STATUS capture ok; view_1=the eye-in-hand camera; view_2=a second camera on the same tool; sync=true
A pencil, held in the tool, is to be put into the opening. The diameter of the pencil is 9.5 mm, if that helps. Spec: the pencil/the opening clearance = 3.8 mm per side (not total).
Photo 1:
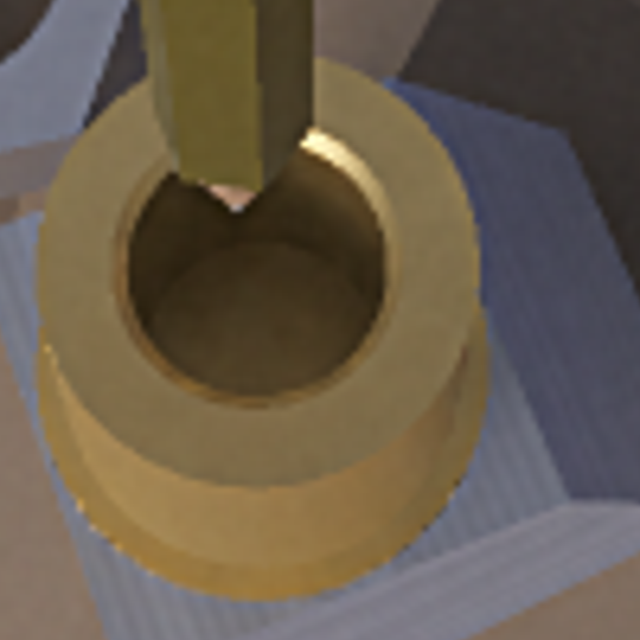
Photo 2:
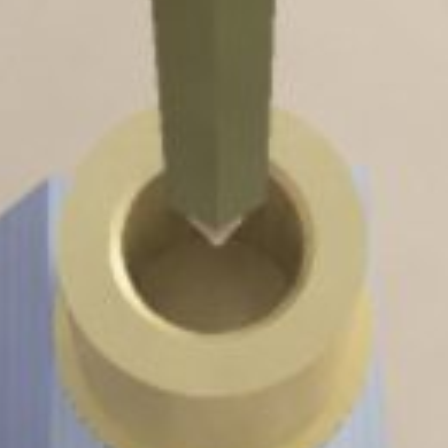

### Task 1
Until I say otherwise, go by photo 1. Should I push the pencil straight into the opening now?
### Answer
Yes. It's lined up and straight, so slide it straight in.
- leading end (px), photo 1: (238, 201)
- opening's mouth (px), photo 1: (257, 261)
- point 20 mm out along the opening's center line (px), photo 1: (252, 169)
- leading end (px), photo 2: (216, 239)
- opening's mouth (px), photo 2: (212, 240)
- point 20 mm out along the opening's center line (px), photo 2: (211, 165)
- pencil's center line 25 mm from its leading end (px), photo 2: (215, 141)
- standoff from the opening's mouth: 7 mm
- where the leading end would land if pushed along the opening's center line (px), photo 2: (217, 263)
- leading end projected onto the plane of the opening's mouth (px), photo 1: (240, 232)
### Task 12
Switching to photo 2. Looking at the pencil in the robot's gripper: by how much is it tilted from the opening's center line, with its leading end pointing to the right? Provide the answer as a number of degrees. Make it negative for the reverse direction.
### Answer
0
